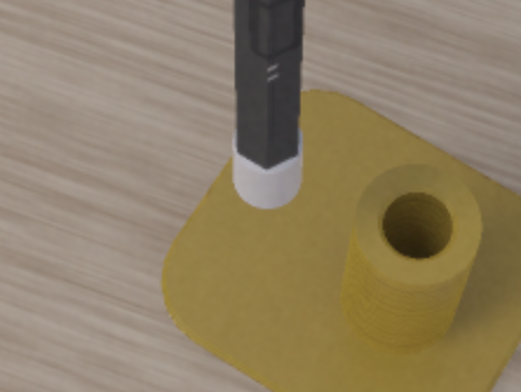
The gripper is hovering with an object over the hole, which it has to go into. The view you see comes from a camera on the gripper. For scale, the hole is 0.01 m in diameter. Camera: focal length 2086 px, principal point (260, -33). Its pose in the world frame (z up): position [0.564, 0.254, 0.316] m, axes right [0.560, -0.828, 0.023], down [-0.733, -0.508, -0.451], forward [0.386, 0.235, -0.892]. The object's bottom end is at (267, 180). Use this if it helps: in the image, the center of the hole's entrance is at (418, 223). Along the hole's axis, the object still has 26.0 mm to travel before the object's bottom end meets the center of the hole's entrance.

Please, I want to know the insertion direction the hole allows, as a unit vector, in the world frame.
[0.00, 0.00, -1.00]
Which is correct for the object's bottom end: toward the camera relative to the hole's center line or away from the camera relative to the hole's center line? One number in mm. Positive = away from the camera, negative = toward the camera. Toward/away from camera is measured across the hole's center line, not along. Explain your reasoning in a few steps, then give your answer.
Leading end at (267, 180), hole at (418, 223)
Gap along the axis ≈ 26.0 mm
Pushed straight in, it lands at (262, 246)
Its miss has a component of 50.4 px toward the camera
Scale that way ≈ 6.72 px/mm
Offset = 50.4 / 6.72 = 7.5 mm
So: -7.5
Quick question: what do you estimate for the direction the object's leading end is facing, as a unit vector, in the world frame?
[-0.02, -0.04, -1.00]
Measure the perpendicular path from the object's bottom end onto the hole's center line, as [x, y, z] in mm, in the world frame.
[15.3, -16.2, 0.0]
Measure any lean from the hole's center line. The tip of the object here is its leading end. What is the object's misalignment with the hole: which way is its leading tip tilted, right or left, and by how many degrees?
Right, 2 degrees
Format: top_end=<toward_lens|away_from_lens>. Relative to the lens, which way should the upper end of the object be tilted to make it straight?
top_end=toward_lens
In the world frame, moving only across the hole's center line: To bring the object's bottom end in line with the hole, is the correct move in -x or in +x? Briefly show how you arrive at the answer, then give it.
Move right ≈ 21.0 mm, along [0.40, -0.91, 0.00]
Move away from the camera ≈ 7.5 mm, along [0.91, 0.40, 0.00]
x: 21.0 × 0.4 + 7.5 × 0.91 = 15.2 mm
So: +x
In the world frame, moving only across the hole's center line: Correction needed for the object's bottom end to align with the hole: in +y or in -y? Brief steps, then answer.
Move right ≈ 21.0 mm, along [0.40, -0.91, 0.00]
Move away from the camera ≈ 7.5 mm, along [0.91, 0.40, 0.00]
y: 21.0 × -0.91 + 7.5 × 0.4 = -16.1 mm
So: -y
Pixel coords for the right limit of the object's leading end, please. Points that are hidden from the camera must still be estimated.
(293, 184)
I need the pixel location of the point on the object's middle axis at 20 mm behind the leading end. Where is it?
(268, 114)
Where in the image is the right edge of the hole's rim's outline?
(453, 229)
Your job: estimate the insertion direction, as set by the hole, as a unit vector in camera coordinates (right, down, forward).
[-0.02, 0.45, 0.89]
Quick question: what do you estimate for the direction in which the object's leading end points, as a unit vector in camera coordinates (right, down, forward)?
[0.00, 0.49, 0.87]
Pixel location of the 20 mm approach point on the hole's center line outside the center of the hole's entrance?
(431, 172)
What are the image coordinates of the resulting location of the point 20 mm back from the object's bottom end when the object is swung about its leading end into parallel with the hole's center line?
(271, 120)
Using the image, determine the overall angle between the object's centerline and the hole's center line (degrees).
3
